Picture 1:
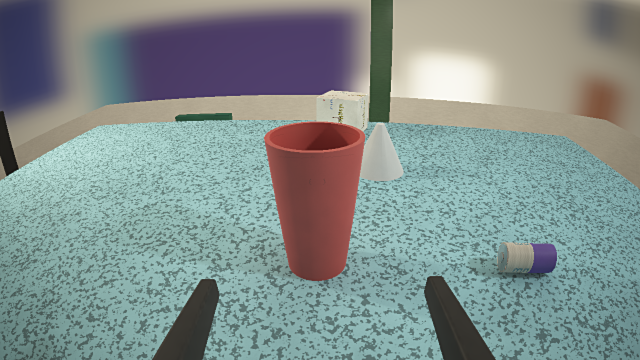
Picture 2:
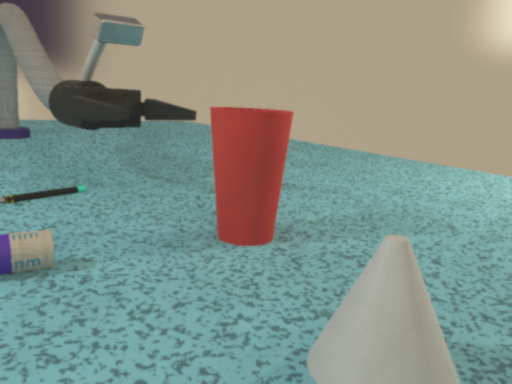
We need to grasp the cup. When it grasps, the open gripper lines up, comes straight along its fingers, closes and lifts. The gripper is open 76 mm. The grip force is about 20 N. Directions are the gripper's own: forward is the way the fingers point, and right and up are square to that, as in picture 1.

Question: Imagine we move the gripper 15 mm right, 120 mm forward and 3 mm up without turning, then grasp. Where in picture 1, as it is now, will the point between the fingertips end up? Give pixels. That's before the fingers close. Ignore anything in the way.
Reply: (342, 155)

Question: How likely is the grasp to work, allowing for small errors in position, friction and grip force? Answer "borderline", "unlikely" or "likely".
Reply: unlikely

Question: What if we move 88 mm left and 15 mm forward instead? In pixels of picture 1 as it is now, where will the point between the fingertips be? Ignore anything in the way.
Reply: (122, 254)

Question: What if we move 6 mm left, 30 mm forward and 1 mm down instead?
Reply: (307, 241)
